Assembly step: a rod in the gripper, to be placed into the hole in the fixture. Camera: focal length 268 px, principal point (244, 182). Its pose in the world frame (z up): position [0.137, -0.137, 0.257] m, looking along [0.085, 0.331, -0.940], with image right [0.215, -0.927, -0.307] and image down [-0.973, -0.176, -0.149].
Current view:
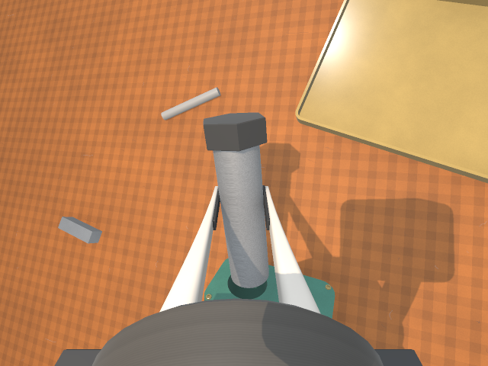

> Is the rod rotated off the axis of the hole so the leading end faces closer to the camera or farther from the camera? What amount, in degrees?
5° closer

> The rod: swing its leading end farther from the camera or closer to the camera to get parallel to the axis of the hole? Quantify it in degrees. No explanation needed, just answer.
5° farther

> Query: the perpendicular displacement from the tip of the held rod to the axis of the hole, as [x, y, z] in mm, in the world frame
[-0.3, 1.9, 0.4]

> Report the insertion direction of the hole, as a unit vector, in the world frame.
[-0.82, 0.00, -0.57]

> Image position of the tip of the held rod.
(249, 273)

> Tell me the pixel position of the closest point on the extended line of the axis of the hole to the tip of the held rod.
(247, 273)

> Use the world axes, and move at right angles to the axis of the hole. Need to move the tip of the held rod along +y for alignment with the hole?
yes

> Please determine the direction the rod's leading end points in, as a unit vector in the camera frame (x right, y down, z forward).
[0.09, 0.92, 0.39]

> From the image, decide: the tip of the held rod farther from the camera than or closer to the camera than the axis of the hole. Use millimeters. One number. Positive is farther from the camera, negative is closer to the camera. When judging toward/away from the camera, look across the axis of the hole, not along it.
0

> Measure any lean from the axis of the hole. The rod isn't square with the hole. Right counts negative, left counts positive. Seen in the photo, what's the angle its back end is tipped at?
6°

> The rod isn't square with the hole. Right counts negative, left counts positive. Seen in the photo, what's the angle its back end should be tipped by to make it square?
-6°

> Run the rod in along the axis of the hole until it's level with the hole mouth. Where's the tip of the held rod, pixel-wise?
(249, 282)

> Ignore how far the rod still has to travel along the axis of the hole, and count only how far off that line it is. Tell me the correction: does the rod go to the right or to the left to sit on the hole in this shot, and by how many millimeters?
To the left, 2 millimeters

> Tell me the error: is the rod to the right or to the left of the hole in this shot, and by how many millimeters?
To the right, 2 millimeters

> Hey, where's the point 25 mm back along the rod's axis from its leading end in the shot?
(246, 246)

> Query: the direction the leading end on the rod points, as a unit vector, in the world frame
[-0.84, -0.12, -0.53]

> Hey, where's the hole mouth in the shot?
(247, 282)

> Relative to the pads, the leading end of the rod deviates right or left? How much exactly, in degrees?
5° right

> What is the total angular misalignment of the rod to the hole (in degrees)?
7
